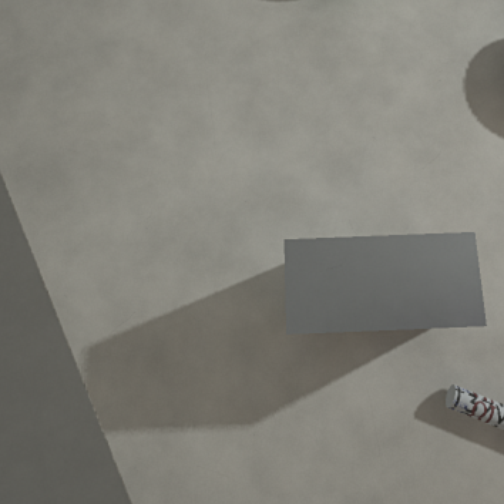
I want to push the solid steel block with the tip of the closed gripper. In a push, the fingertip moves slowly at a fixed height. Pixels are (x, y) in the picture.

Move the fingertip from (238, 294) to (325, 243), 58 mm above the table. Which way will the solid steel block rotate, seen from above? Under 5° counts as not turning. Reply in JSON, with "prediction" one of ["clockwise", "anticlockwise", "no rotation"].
{"prediction": "clockwise"}
